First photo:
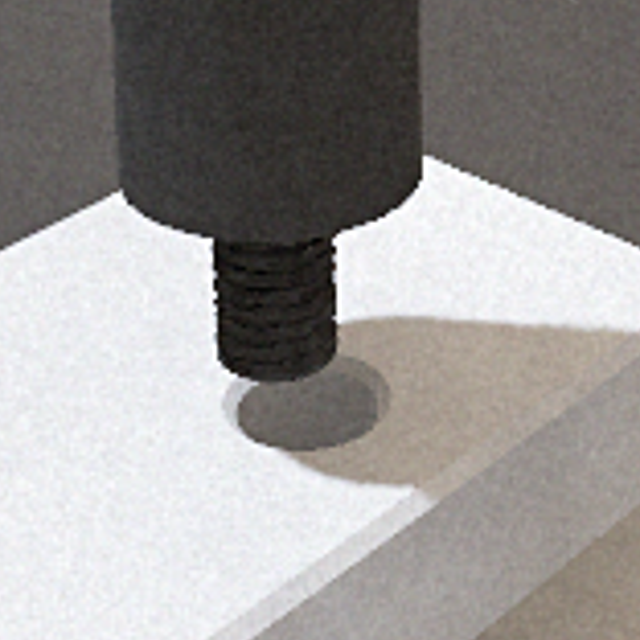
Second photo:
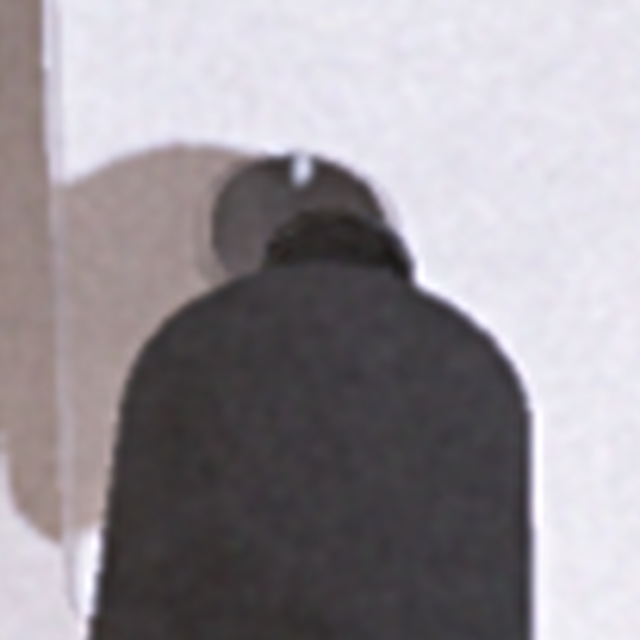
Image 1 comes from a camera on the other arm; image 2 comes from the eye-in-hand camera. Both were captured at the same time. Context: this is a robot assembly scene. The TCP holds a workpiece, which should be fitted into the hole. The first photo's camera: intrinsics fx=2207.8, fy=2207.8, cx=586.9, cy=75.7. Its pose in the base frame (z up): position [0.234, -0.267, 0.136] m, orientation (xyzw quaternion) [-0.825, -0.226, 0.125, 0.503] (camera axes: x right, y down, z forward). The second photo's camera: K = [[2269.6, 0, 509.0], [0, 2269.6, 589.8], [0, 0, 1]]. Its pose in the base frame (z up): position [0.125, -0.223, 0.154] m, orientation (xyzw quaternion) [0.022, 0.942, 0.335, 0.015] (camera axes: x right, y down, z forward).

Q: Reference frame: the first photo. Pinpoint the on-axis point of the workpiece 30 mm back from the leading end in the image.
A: [267, 7]

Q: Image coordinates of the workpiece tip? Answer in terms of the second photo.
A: [339, 270]

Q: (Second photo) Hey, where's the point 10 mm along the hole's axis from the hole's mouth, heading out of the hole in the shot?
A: [284, 329]

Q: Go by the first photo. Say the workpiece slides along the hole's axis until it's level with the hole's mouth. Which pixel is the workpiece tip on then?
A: [278, 388]

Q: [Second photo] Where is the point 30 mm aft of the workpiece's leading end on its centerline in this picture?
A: [316, 603]

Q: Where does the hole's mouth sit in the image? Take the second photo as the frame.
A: [299, 243]

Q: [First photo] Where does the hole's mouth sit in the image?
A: [306, 399]

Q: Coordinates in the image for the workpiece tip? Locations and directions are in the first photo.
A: [276, 353]

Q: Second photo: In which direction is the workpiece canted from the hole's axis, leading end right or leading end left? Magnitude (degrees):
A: left, 2 degrees

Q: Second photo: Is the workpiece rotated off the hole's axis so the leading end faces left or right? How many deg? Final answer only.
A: left, 2 degrees

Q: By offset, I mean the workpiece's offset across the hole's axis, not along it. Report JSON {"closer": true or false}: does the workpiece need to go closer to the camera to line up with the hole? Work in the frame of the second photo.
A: {"closer": false}

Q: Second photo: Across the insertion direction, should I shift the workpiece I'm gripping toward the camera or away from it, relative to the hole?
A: I should shift it away from the camera.

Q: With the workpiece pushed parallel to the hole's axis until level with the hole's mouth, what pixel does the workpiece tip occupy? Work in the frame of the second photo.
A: [343, 241]

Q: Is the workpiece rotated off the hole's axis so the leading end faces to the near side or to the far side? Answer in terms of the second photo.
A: near side

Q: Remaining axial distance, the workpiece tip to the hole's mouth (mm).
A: 3.5 mm

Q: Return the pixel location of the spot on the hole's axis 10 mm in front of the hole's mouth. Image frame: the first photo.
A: [302, 295]

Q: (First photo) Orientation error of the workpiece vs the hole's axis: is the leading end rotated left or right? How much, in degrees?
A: left, 1 degree
